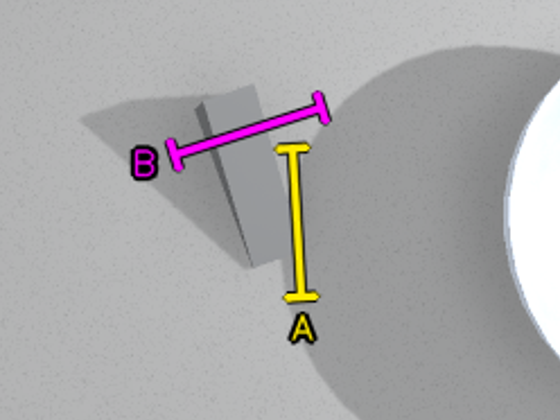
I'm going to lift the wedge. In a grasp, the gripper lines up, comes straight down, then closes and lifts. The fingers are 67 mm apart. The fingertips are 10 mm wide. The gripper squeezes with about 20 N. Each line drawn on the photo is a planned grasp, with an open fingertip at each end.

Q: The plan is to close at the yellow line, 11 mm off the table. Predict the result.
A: A finger catches its edge, and pushes it aside.
